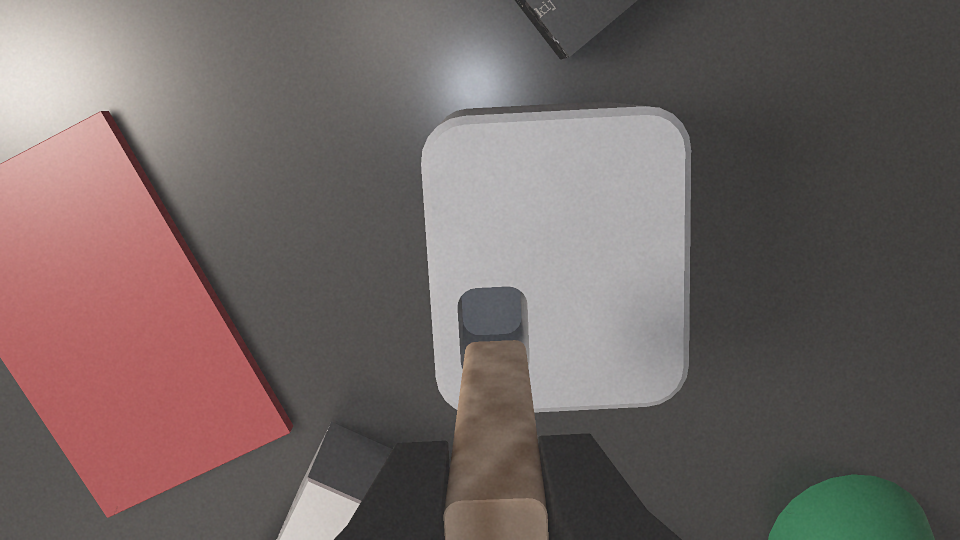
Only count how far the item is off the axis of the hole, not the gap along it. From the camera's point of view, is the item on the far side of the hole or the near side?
The near side
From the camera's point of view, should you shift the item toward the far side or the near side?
The far side
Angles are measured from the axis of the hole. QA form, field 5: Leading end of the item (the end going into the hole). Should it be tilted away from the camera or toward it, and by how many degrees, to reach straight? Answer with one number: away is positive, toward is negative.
-2°
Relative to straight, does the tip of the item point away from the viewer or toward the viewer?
away
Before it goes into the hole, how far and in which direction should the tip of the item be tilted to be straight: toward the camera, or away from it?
2° toward the camera
